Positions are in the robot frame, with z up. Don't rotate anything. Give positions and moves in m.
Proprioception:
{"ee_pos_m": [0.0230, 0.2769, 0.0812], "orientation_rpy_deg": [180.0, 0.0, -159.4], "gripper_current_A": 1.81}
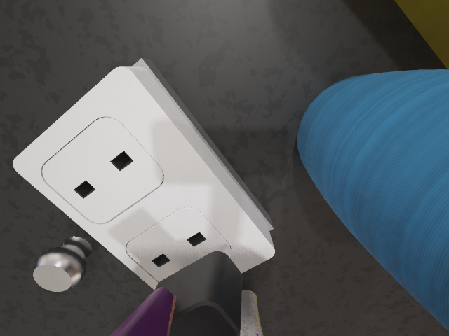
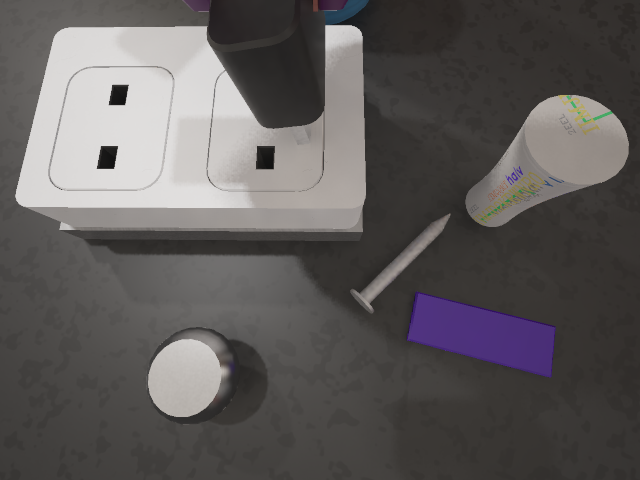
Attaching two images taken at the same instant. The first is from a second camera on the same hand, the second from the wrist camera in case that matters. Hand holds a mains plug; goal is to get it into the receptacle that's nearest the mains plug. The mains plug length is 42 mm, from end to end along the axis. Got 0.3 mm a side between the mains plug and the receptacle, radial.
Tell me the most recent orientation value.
[180.0, 0.0, -159.4]
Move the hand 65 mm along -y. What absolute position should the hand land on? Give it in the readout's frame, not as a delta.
[0.0230, 0.2119, 0.0812]
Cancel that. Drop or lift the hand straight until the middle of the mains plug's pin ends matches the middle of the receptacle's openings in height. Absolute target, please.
[0.0230, 0.2769, 0.0808]
